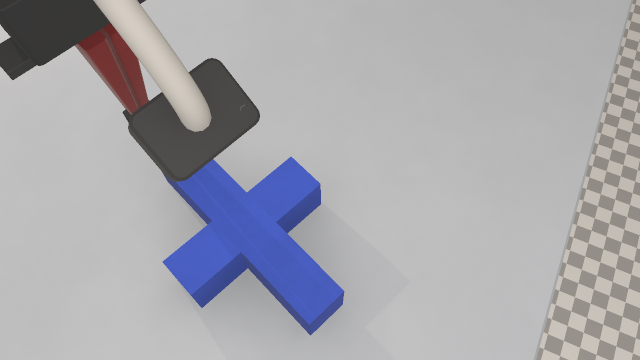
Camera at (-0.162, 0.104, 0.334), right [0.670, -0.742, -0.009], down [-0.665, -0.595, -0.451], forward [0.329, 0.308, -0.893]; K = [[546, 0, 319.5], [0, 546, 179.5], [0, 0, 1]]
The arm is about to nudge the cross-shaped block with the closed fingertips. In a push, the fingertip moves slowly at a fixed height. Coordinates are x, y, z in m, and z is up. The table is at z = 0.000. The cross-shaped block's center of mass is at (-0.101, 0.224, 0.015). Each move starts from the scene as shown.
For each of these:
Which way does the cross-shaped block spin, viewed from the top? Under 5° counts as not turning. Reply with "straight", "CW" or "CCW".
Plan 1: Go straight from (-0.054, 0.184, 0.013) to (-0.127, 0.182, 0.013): CW
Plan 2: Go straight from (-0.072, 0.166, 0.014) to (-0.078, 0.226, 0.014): CCW
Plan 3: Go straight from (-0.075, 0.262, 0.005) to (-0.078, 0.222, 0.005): CW
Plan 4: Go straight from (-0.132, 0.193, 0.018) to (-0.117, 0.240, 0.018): CW
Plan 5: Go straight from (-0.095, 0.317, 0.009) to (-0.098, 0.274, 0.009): straight
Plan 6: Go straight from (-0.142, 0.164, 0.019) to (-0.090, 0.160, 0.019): CCW
